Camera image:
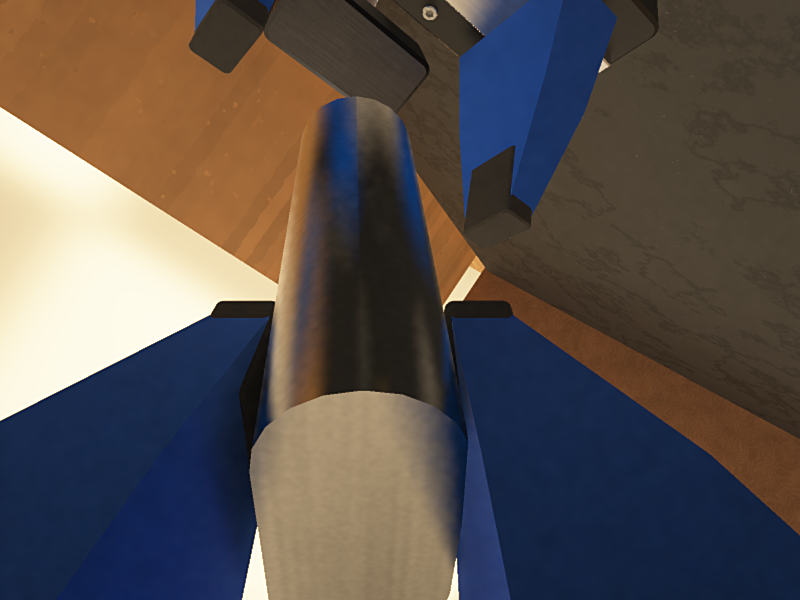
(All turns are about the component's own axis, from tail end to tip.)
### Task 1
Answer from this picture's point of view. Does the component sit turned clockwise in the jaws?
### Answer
Yes

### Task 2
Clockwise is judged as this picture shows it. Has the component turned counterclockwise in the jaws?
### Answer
No

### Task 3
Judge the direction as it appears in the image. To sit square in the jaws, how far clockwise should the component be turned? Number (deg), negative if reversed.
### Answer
-3.1

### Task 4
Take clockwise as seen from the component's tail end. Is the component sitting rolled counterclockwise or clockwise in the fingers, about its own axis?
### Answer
Clockwise
